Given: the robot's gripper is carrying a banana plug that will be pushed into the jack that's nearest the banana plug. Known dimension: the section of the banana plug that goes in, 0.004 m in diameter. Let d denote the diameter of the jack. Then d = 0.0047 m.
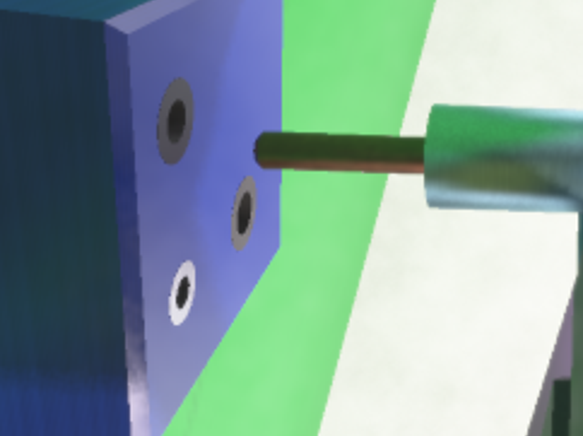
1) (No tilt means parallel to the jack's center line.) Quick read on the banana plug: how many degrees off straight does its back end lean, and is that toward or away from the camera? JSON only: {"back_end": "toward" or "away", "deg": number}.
{"back_end": "toward", "deg": 4}

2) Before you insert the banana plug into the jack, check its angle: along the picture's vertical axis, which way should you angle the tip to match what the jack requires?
Up

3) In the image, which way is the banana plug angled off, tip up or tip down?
Tip down

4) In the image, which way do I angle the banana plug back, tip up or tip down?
Tip up

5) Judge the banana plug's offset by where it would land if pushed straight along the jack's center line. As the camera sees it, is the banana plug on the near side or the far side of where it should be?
the near side

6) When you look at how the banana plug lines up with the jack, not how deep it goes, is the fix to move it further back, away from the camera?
Yes

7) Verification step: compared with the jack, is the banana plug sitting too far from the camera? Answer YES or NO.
NO

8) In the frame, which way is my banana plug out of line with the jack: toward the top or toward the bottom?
bottom
